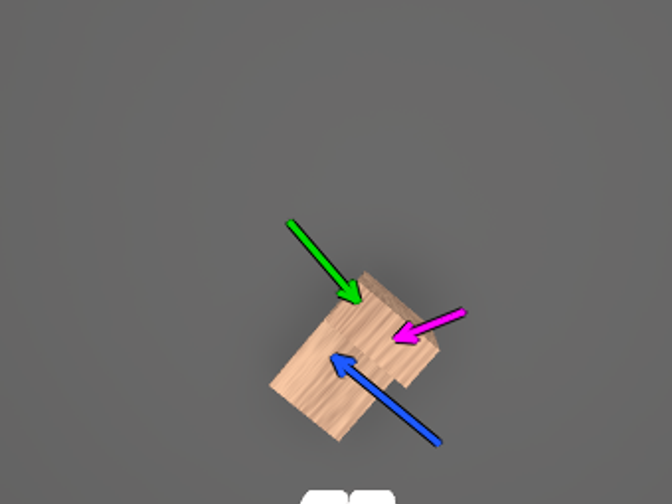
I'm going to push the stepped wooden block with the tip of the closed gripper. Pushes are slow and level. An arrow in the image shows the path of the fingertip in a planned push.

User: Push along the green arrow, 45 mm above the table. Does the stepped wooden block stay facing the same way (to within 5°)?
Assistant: No
